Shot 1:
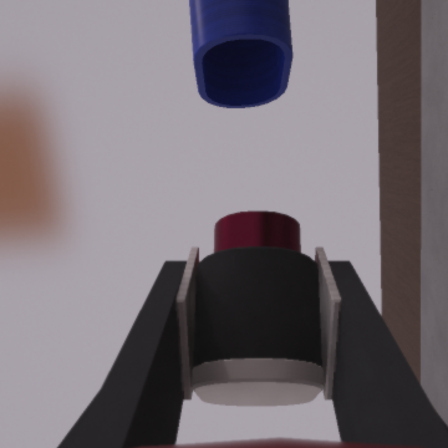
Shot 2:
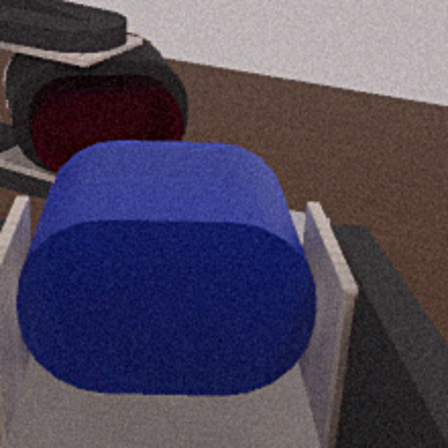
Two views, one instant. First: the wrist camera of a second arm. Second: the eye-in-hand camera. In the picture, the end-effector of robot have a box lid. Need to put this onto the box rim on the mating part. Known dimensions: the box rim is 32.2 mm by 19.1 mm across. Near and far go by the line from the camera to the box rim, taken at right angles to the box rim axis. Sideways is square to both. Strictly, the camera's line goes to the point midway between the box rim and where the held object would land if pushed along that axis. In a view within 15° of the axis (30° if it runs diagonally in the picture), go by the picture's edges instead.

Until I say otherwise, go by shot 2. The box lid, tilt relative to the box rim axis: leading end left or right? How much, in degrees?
Right, 10 deg

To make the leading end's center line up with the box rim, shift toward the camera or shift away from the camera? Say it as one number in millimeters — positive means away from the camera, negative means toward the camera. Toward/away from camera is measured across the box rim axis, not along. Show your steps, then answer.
Shot 2: leading end at (165, 215), box rim at (109, 132)
Shot 1: leading end at (243, 76), box rim at (256, 242)
Let g be the gap along the axis, d the offset away from shot 2's camera, and s the offset to the right in shot 2
s ≈ 2.6 mm
In shot 2 it looks 15.9 mm out along the axis: 0.38 g + 0.92 d - 0.02 s = 15.9
In shot 1 it looks 43.7 mm out along the axis: 0.91 g - 0.18 d - 0.36 s = 43.7
Solving: g = 48.5 mm, d = -2.7 mm
Final answer: 2.7

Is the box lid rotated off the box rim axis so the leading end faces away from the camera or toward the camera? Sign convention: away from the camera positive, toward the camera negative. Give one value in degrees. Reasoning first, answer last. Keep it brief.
Leading end at (165, 215)
30 mm back along its center line: (165, 298)
If it were straight, that would be at (215, 312)
The difference has a component of 30.5 px toward the camera
At about 6.2 px/mm, that's 30.5 / 6.2 = 4.9 mm
Its rear end leans asin(4.9 / 30) = 9° that way, so its leading end points away from the camera
Final answer: 9
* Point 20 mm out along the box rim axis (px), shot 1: (256, 168)
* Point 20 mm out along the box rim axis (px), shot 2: (126, 169)
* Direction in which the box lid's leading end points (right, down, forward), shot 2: [0.02, -0.44, 0.90]
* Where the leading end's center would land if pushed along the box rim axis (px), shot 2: (115, 116)
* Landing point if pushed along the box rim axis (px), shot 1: (242, 244)
